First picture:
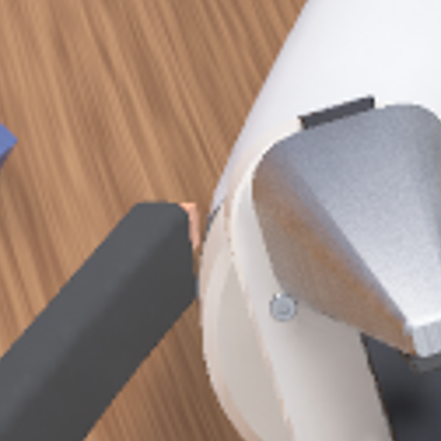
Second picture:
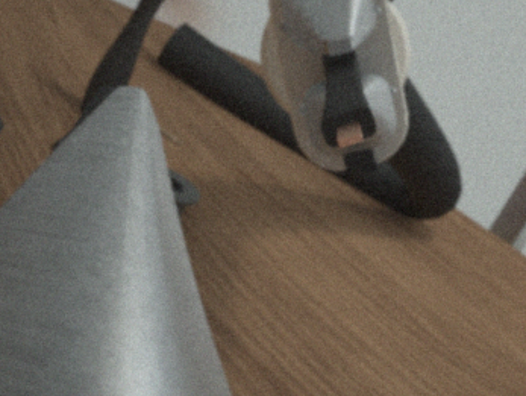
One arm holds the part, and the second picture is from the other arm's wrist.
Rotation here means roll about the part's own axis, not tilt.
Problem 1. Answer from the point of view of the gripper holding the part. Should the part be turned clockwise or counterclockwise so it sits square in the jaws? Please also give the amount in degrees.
6.5 deg counterclockwise

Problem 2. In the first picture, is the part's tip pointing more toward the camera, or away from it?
Away

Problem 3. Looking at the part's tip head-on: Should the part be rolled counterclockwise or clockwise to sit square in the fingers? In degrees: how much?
6.5 deg clockwise
